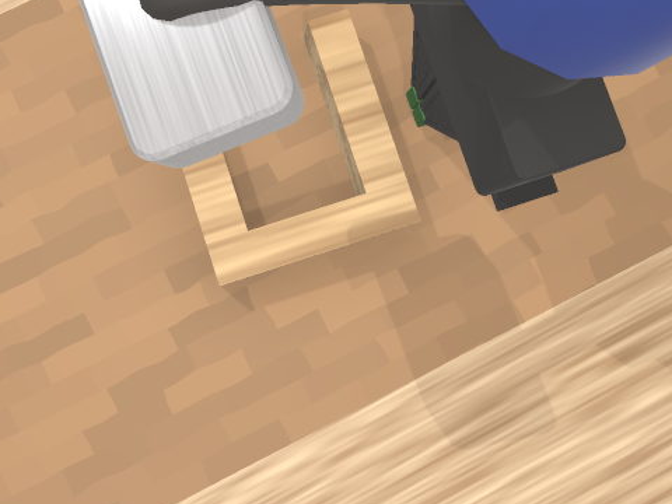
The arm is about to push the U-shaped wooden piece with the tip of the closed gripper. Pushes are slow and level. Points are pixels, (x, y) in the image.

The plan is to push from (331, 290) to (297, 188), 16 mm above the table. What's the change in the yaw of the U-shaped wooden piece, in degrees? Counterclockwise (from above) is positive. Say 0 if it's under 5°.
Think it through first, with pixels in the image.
In the image, it goes mostly up.
The center of mass is at (289, 167).
The push's line passes through the center of mass.
Pushing up, through the center of mass, slides it with almost no turn.
Answer: 0
